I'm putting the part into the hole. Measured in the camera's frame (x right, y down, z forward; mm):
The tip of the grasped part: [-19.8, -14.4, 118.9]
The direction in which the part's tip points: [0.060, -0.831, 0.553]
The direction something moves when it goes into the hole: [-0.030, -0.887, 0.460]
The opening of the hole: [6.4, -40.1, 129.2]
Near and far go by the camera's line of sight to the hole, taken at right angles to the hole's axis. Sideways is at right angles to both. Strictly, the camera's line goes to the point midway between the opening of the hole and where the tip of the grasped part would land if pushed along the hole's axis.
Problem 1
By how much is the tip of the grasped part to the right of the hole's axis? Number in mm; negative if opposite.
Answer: -27
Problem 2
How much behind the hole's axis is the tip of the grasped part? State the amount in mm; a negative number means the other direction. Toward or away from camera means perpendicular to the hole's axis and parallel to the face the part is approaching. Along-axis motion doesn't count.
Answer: +4
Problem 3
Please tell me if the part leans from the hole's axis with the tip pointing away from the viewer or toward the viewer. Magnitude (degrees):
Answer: 6 degrees away
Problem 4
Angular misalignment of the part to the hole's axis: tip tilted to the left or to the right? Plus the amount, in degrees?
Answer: 5 degrees right
